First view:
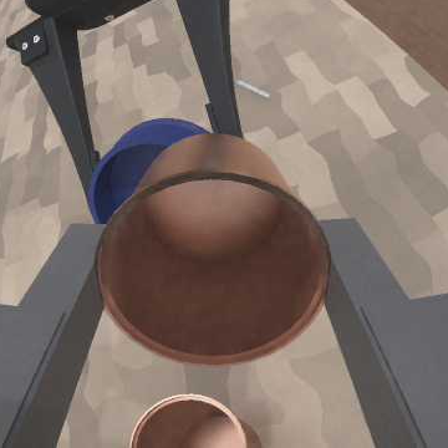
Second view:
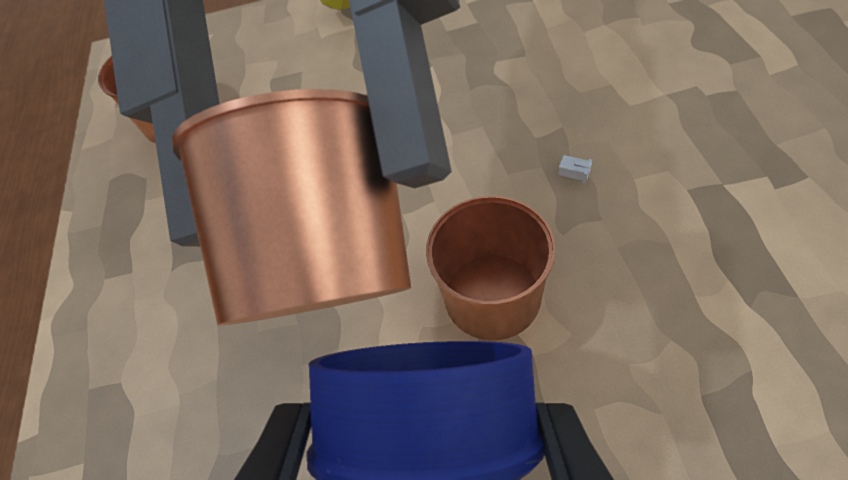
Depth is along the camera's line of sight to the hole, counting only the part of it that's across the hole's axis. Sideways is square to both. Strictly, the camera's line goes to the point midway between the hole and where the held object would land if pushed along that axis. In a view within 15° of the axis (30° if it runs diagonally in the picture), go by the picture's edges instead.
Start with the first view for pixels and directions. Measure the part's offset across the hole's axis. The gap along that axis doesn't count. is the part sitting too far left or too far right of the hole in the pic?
too far right

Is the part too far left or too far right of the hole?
right

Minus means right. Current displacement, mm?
-17.5 mm

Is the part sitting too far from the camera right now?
No

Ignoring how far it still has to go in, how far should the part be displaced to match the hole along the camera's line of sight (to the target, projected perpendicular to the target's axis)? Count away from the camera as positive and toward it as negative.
+18.9 mm

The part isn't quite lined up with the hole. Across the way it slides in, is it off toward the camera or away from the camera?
toward

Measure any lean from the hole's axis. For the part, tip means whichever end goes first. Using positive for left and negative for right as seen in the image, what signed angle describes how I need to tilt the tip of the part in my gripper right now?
-7°

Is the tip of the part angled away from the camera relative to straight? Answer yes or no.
yes
